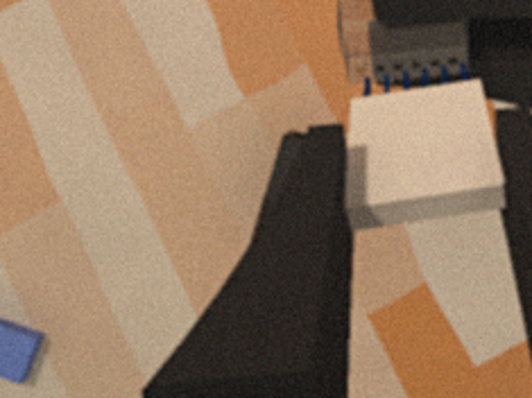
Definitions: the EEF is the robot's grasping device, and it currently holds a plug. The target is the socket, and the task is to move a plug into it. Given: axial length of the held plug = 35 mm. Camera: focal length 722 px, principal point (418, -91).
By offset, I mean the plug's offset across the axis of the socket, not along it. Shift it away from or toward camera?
Away
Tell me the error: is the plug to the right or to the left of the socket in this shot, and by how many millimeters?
To the right, 1.3 millimeters
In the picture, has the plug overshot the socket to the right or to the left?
It has overshot to the right.
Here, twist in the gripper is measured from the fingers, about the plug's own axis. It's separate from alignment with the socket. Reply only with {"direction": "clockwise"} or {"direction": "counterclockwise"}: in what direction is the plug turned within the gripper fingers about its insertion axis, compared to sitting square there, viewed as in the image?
{"direction": "counterclockwise"}
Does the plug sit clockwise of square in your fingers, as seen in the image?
No
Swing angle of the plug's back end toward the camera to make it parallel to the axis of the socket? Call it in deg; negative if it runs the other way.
-5
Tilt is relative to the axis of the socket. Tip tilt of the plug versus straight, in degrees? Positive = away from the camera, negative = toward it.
+5°
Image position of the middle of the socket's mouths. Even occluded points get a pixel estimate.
(407, 66)
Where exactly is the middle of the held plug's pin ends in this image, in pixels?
(415, 72)
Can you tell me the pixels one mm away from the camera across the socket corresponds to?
4.4
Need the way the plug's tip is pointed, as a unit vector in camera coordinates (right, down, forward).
[-0.05, -0.32, 0.95]
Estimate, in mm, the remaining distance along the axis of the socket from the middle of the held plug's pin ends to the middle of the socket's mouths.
4.3 mm
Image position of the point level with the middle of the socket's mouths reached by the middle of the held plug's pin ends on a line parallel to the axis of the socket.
(413, 58)
